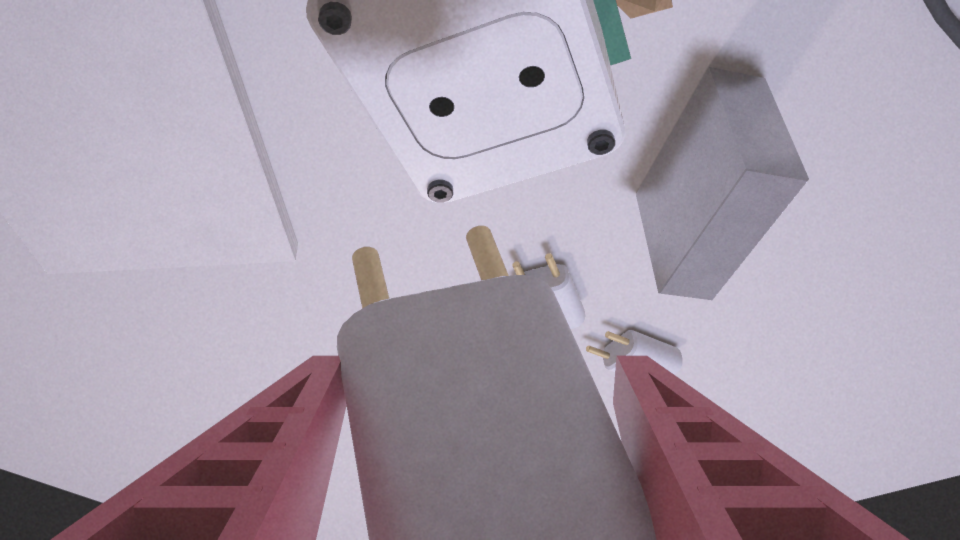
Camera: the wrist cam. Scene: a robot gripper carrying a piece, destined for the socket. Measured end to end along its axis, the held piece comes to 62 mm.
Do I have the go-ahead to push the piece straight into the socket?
No. Swing the piece's rear end 12.6 deg to the left and 5.8 deg away from the viewer, pivoting on its tip. Roll it 21.3 deg anticlockwise, as seen from its rear end. Move the piece 12 mm to the right. Then guide it straight in.
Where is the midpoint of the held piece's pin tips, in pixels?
(422, 243)
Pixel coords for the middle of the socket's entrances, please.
(486, 92)
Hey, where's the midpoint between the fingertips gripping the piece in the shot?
(479, 379)
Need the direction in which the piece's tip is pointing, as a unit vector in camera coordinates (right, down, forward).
[-0.25, -0.69, 0.68]
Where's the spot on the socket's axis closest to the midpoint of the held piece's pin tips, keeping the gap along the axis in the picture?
(495, 240)
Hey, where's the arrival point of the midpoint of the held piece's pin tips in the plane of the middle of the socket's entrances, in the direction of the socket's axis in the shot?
(424, 94)
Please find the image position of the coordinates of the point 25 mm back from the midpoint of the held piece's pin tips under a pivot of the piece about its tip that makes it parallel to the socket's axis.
(419, 374)
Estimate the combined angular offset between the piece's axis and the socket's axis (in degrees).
13.9
